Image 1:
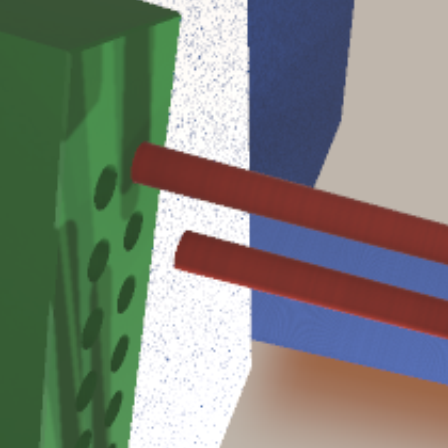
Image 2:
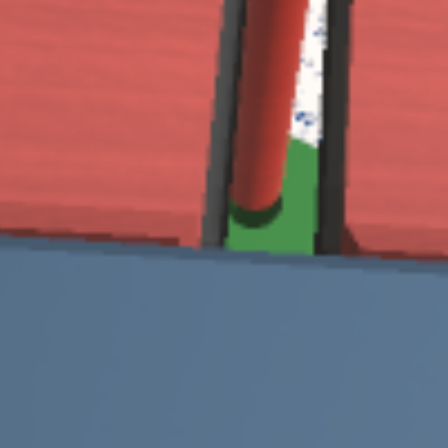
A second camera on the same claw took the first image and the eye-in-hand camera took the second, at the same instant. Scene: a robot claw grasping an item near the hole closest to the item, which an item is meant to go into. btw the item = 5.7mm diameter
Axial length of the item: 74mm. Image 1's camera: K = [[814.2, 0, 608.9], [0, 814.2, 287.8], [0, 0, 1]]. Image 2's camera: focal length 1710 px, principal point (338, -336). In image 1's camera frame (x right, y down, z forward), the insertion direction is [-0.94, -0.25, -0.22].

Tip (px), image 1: (181, 249)
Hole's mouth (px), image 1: (133, 230)
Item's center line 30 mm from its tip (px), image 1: (397, 306)
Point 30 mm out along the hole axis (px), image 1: (354, 286)
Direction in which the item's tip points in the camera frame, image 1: [-0.93, -0.27, -0.25]
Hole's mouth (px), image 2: (253, 201)
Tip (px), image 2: (253, 183)
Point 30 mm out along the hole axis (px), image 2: (261, 53)
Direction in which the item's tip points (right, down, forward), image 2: [-0.09, 0.68, 0.73]
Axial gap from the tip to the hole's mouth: 6.7 mm
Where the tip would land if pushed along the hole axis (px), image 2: (252, 212)
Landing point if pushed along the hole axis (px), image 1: (129, 236)

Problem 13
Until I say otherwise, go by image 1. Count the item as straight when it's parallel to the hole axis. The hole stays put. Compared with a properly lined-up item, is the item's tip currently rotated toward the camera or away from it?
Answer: The tip is rotated 2° toward the camera.

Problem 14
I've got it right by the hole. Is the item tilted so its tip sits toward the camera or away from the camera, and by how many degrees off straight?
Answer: Tip toward the camera, 2°

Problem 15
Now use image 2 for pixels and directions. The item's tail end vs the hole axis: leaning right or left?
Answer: Right

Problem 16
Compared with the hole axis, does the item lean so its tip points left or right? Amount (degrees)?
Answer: Left, 2 degrees
